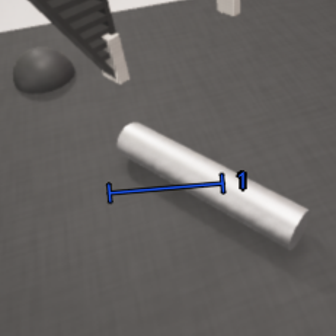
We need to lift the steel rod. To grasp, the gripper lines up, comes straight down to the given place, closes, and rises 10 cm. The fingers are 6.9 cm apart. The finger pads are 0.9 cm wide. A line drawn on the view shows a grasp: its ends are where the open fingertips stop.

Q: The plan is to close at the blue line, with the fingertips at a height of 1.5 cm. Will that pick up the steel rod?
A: No
